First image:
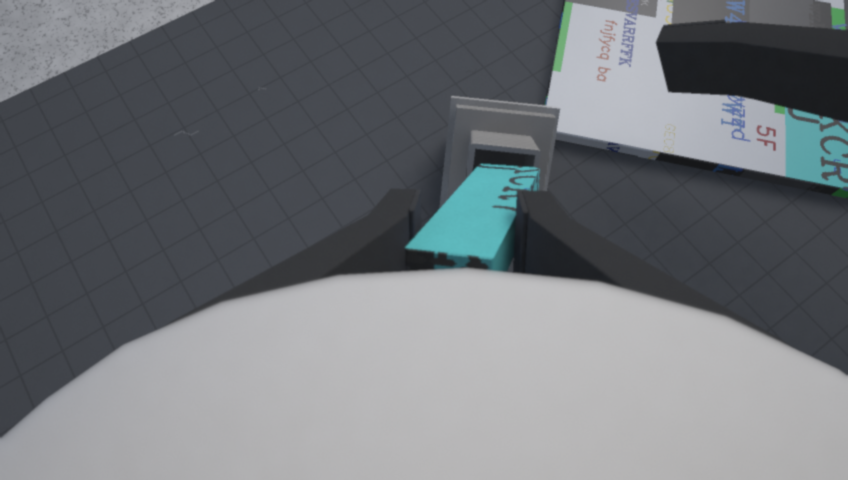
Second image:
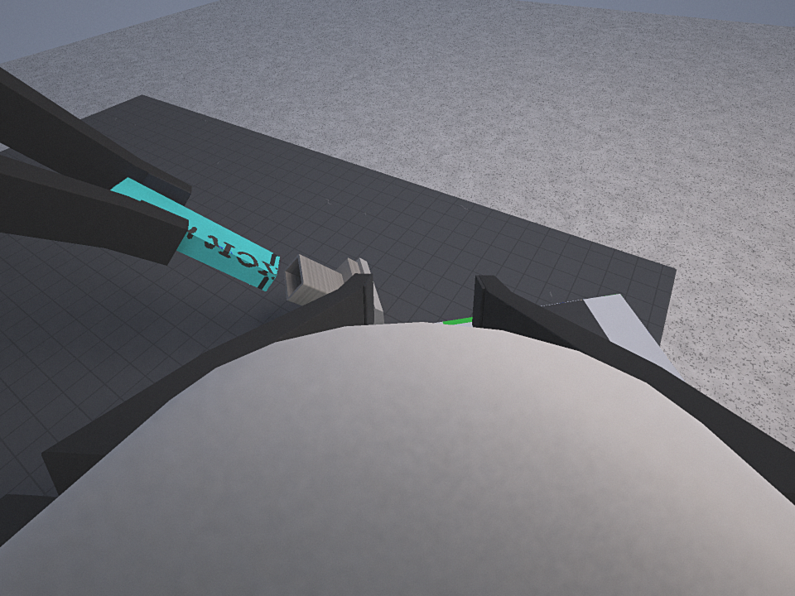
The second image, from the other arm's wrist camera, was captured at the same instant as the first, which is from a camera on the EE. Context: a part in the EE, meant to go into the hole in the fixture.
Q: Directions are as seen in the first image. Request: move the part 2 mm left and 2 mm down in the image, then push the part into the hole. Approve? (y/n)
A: No. That move goes the wrong way. Swing the part's tail end 14° right and 4° up in the image, pivoting on its tip. Turn it 6° clockwise, as seen from its tail end. Shift the part 2 mm left and 2 mm up in the image. Then guide it straight in.

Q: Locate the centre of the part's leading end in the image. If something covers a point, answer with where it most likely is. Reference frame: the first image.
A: (508, 182)

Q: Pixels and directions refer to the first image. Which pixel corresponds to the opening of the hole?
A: (502, 169)

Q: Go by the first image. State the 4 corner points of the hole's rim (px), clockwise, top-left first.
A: (475, 148), (535, 154), (529, 190), (470, 184)

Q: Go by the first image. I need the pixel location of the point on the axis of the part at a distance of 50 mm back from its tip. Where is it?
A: (473, 237)

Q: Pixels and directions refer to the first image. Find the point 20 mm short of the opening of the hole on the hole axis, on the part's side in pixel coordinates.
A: (506, 183)

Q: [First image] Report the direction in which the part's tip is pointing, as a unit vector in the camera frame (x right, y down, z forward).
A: [0.31, -0.36, 0.88]

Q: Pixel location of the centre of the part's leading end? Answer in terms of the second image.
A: (273, 273)

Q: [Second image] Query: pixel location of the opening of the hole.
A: (293, 276)

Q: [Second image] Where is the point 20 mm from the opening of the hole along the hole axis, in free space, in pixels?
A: (259, 262)

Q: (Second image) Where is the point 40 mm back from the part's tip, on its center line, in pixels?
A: (195, 235)

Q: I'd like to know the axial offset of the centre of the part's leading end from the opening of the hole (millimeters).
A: 11 mm

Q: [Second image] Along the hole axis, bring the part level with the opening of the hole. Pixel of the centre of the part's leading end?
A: (291, 281)

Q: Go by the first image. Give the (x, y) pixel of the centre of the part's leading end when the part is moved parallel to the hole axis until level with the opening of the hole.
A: (506, 175)

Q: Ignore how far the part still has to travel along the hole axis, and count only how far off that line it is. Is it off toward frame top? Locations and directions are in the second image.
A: No

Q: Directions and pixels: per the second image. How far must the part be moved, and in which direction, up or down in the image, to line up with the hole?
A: 3 mm up
